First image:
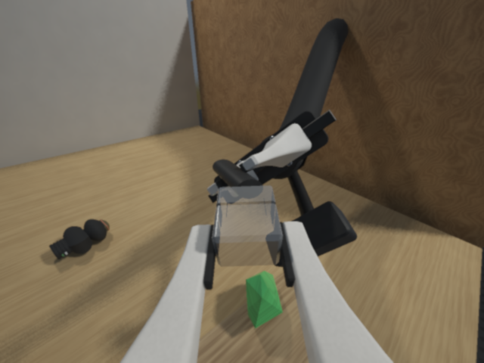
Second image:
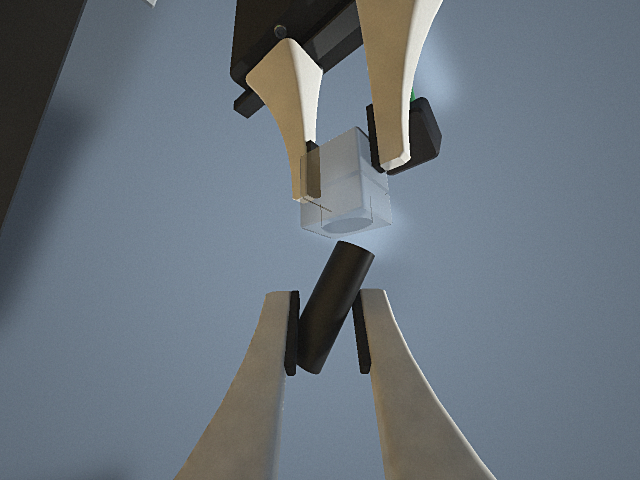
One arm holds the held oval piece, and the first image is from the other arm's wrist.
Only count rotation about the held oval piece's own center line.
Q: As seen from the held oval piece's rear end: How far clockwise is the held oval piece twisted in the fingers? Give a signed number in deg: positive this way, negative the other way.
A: 27
